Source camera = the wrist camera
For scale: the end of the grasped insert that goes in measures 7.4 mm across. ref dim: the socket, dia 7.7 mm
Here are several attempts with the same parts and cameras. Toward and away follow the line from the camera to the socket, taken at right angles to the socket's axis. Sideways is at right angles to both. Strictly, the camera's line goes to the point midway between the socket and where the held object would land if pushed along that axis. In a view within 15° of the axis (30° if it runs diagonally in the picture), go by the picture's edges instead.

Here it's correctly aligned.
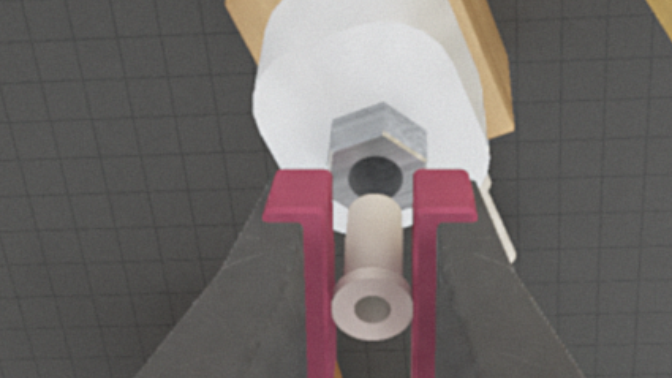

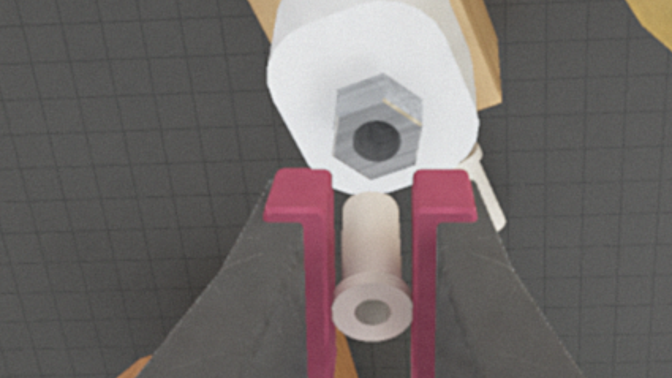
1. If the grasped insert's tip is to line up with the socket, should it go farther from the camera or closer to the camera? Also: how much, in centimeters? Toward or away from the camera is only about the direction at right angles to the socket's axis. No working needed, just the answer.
0.79 cm farther
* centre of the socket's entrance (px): (376, 141)

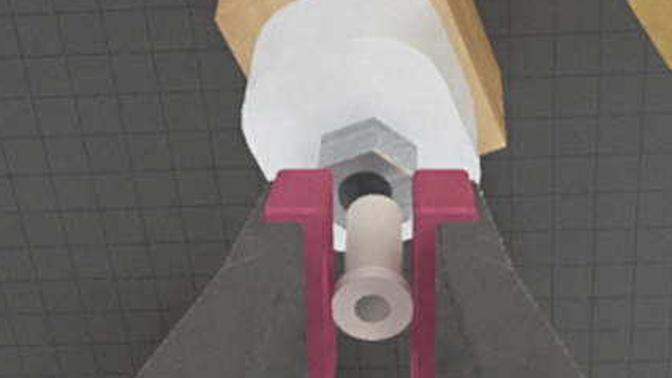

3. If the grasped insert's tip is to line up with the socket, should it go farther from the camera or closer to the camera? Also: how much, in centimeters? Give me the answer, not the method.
0.08 cm farther
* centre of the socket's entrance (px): (365, 194)

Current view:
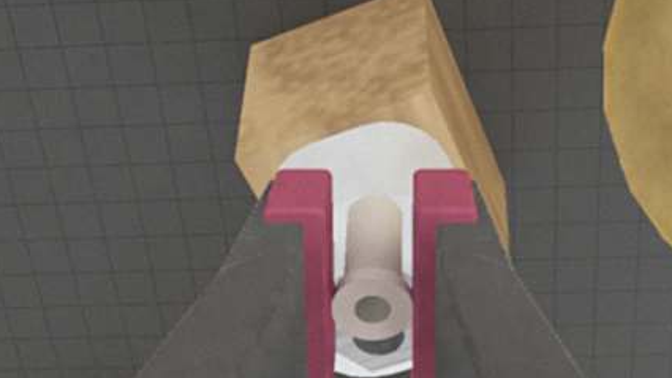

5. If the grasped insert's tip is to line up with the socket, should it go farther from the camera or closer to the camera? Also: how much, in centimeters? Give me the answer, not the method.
2.31 cm farther
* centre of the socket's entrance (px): (378, 336)

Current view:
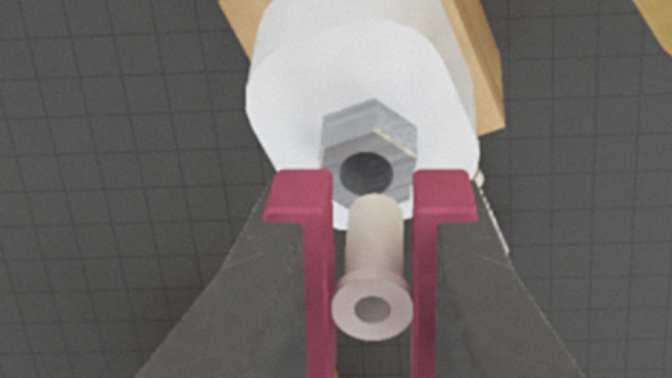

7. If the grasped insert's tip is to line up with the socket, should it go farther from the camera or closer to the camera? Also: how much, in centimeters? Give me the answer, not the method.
0.09 cm farther
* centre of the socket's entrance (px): (366, 174)

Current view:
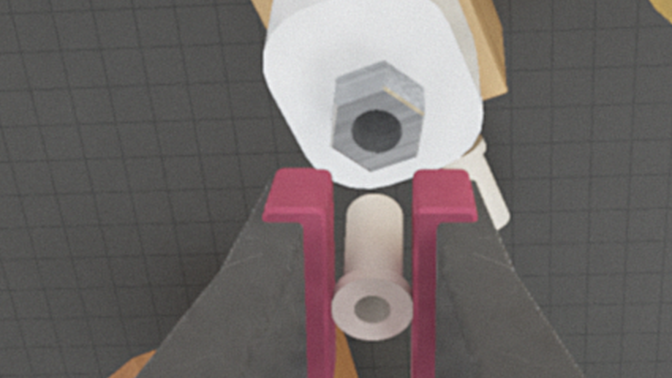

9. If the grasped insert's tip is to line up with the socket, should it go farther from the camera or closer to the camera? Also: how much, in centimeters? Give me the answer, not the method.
0.19 cm farther
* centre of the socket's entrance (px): (376, 131)

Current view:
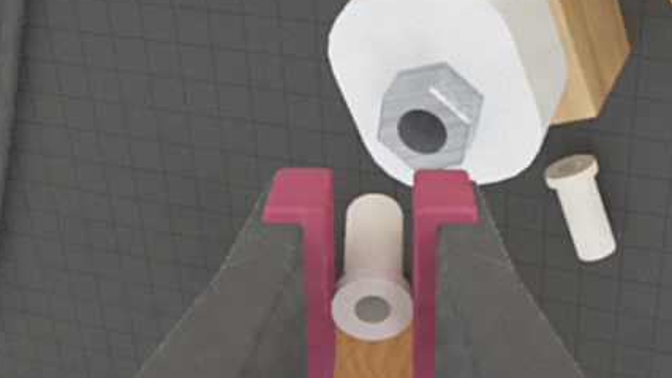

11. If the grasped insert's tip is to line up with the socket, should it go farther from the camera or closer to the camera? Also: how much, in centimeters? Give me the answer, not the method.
0.00 cm
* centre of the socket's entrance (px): (422, 132)

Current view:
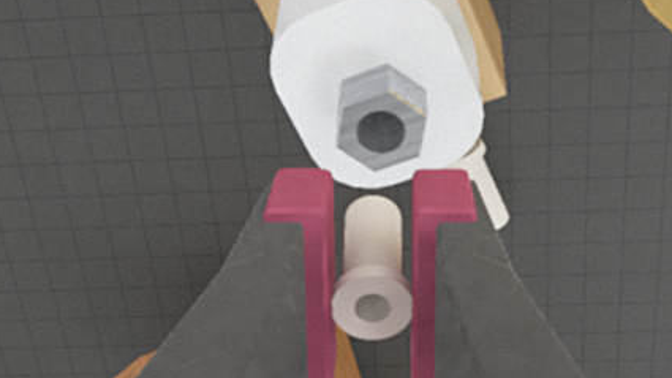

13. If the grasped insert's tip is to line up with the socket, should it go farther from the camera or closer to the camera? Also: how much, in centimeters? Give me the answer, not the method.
0.45 cm farther
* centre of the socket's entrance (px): (380, 132)
